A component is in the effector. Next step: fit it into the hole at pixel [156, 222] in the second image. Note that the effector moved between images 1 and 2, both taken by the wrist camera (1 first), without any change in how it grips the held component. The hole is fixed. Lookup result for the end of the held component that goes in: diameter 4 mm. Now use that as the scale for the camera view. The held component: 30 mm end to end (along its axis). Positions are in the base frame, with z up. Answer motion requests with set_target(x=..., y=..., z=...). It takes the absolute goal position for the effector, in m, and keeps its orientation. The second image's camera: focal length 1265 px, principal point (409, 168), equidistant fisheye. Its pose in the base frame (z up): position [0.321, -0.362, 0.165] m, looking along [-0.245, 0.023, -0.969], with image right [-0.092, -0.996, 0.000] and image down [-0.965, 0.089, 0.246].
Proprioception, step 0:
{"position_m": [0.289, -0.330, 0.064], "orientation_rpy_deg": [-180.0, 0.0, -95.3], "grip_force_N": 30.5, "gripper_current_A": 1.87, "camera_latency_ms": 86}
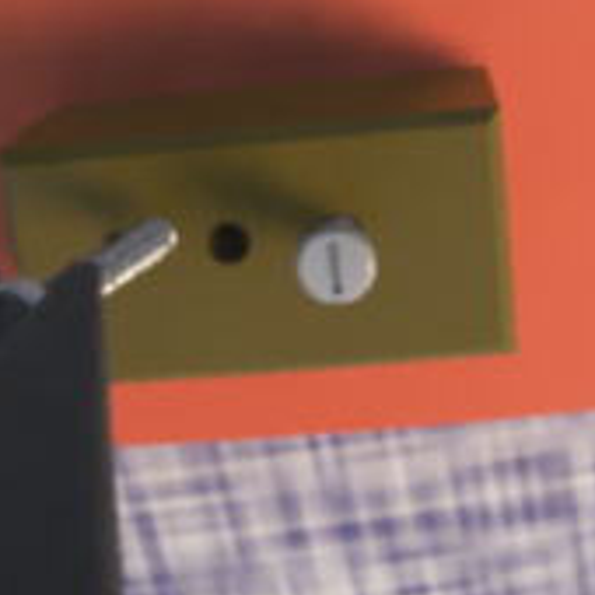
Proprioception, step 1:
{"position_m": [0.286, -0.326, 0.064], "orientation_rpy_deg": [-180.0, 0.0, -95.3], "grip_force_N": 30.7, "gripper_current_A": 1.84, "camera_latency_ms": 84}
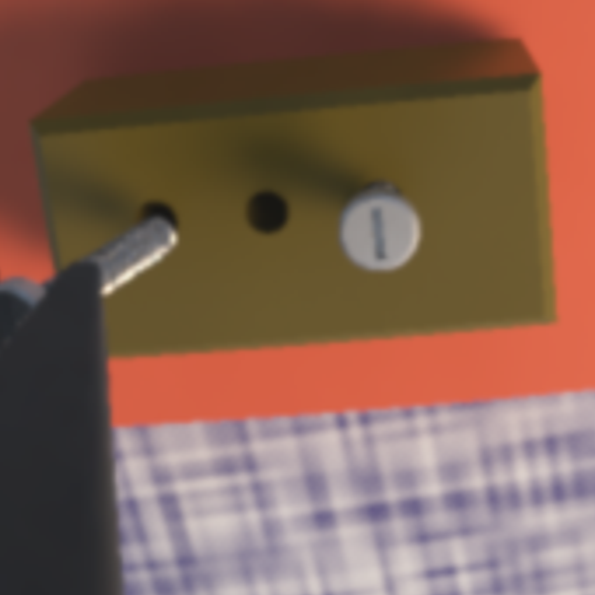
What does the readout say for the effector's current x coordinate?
0.286 m
